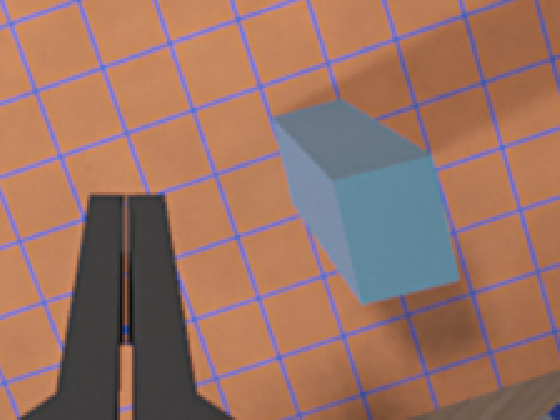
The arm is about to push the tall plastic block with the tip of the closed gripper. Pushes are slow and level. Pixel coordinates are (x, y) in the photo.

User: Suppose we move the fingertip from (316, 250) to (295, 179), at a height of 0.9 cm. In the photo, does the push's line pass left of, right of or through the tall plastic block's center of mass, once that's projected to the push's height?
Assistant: Left of it

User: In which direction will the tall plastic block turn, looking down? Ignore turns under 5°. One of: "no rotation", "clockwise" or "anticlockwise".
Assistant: clockwise
